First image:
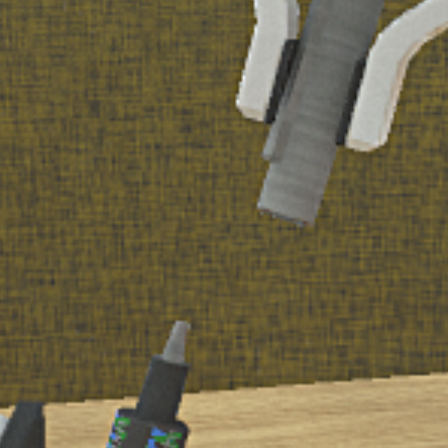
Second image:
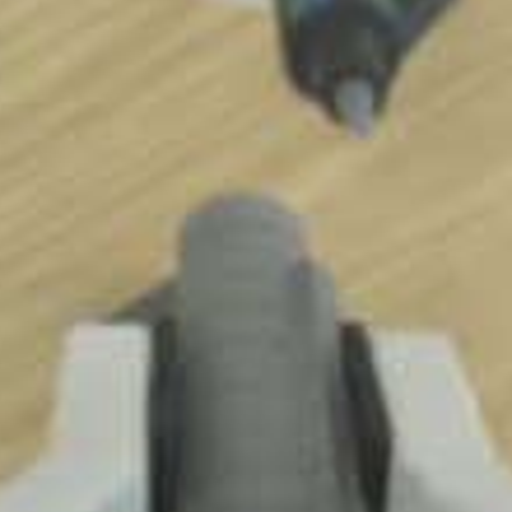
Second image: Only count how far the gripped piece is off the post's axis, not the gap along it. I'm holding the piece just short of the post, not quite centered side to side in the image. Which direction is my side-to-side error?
Leftward.
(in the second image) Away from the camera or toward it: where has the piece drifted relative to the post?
Toward it
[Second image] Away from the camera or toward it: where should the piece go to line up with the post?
Away from it
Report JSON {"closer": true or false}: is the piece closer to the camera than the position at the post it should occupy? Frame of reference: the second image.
{"closer": true}
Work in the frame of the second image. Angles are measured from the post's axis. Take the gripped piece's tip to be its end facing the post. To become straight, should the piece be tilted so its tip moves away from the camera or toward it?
It should be tilted so its tip moves away from the camera.
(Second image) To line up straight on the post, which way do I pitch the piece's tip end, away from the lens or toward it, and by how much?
Away from the lens, 7°
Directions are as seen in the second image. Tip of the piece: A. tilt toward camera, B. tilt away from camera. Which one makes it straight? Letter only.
B
